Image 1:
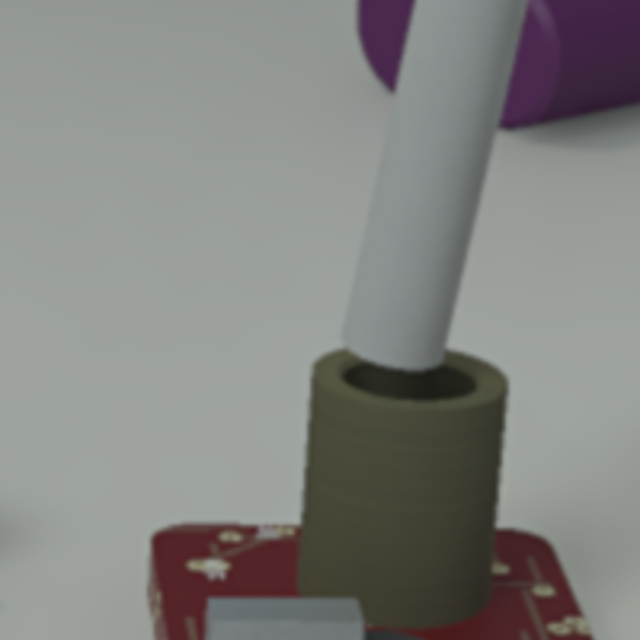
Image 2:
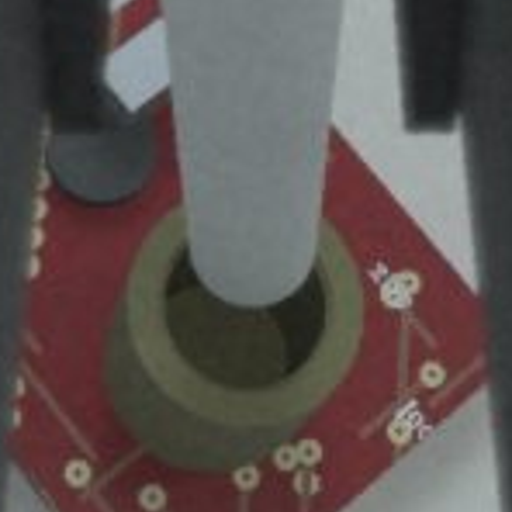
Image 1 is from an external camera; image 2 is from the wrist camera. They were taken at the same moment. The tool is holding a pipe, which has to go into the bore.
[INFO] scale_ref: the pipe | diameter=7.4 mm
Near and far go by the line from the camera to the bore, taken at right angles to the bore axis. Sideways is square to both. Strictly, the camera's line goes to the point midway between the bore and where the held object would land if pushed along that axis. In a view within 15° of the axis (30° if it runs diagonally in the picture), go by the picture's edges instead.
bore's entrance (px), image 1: x=410, y=375
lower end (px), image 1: x=392, y=347
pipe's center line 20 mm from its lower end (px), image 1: x=452, y=84
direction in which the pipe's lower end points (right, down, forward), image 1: [-0.25, 0.91, 0.34]
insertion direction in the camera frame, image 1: [-0.11, 0.94, 0.31]
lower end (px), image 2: x=252, y=242
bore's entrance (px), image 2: x=246, y=304
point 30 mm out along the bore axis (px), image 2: x=333, y=160
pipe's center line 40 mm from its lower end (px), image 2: x=252, y=36
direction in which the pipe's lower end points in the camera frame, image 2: [0.00, 0.41, 0.91]
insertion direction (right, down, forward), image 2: [-0.14, 0.43, 0.89]
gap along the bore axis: 2.9 mm
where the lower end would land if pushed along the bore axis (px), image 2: x=245, y=255
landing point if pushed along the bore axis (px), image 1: x=389, y=385
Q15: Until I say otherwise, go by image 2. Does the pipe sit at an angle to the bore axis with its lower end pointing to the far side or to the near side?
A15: far side
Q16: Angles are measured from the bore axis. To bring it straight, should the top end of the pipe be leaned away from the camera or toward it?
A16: Lean it 6 degrees away from the camera.
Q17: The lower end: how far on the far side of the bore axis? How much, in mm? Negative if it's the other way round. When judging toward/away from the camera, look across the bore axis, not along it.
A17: 2.5
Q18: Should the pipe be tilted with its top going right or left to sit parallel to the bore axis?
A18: right
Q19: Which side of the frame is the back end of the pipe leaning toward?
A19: Left
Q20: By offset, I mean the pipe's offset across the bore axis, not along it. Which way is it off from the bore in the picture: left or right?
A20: Left
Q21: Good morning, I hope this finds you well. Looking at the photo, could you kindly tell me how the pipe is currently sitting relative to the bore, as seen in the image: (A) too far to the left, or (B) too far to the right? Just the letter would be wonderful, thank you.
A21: A
